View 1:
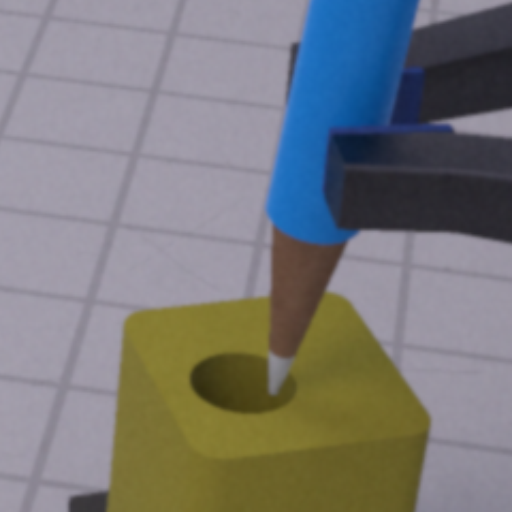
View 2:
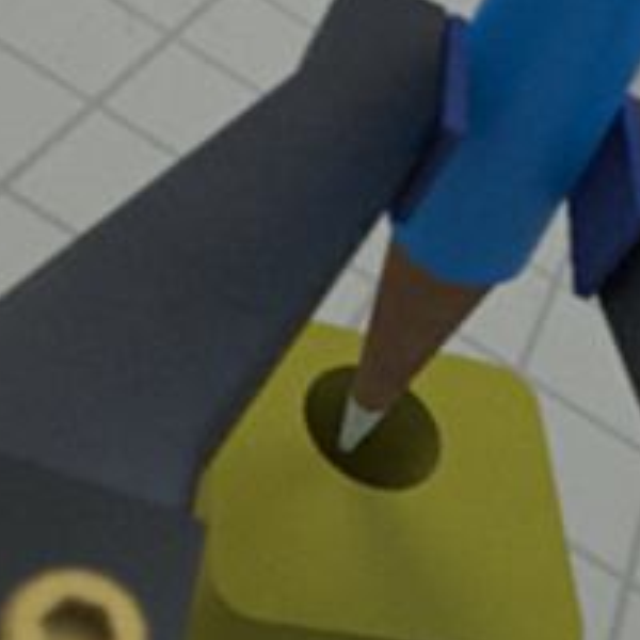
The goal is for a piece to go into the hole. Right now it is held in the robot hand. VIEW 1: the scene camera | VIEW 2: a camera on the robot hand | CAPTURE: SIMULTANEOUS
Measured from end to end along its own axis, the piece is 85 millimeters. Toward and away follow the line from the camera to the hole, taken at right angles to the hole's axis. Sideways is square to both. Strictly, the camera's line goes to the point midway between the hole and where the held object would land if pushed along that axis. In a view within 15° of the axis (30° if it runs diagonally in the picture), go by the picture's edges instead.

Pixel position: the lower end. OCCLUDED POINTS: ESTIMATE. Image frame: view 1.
(273, 391)
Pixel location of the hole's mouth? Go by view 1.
(243, 382)
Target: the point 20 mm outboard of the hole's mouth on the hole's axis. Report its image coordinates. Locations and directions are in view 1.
(257, 269)
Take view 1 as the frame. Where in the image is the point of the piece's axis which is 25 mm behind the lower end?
(303, 260)
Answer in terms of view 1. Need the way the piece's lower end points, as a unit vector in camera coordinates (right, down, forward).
[-0.11, 0.74, 0.66]
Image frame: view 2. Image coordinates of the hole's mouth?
(373, 425)
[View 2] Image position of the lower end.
(346, 445)
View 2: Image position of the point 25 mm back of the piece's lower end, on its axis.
(428, 287)
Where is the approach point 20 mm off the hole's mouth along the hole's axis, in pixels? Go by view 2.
(459, 305)
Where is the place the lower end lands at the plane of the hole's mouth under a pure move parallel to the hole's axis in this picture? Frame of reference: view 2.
(345, 446)
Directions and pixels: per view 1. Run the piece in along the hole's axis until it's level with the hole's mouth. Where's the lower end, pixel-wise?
(272, 393)
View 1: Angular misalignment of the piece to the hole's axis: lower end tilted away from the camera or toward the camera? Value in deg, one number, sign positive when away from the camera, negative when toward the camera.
6
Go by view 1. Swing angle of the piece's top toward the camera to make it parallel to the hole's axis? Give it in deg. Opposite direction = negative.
-6
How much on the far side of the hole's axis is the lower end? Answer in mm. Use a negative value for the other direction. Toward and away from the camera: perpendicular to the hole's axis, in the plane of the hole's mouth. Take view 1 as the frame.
-1.8
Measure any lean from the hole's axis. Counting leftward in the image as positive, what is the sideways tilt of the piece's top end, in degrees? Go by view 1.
-4°
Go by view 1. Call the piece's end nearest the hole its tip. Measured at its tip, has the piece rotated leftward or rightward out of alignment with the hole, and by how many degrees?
Leftward, 4°
